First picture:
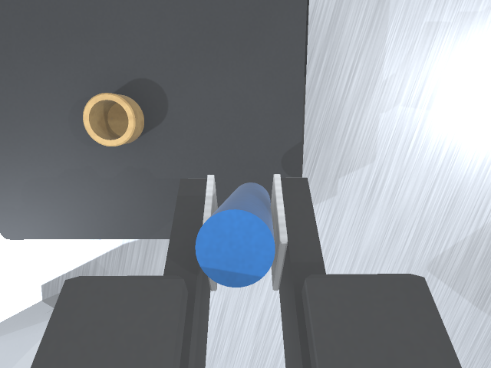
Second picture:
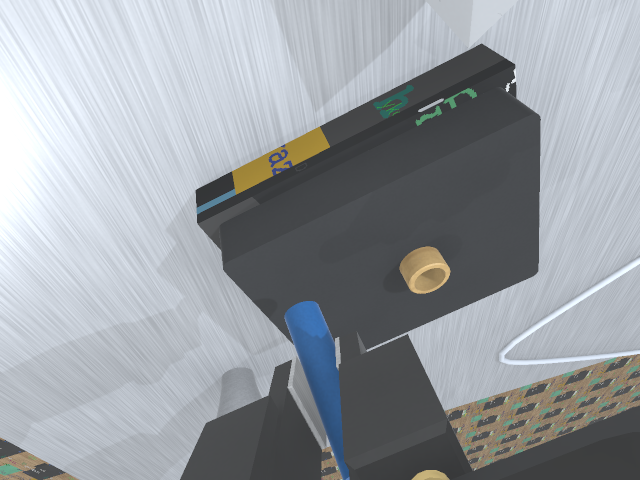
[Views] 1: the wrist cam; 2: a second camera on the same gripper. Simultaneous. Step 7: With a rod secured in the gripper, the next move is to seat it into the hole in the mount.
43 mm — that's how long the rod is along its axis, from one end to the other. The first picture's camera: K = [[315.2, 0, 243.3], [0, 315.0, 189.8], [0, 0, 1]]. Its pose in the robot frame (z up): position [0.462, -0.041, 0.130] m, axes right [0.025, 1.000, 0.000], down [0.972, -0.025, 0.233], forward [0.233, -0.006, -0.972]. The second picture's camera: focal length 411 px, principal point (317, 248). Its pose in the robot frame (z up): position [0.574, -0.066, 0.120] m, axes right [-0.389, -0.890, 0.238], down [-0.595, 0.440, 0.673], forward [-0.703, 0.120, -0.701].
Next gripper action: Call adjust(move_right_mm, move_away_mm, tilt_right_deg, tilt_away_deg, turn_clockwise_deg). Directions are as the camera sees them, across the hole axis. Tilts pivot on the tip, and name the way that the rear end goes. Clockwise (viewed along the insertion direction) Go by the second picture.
adjust(38.8, 19.1, -4, -7, 0)
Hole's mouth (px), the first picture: (108, 120)
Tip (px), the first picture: (250, 201)
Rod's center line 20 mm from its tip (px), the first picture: (246, 215)
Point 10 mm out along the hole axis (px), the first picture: (90, 120)
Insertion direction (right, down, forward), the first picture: [0.00, -0.23, 0.97]
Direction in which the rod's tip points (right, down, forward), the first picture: [0.07, -0.10, 0.99]
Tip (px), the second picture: (301, 312)
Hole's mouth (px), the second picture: (430, 279)
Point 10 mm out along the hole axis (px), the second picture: (444, 303)
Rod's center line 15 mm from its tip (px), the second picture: (320, 359)
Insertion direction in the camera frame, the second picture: [-0.24, -0.67, 0.70]
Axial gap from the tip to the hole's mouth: 6.5 mm
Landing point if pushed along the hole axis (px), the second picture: (296, 294)
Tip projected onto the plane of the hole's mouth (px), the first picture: (250, 195)
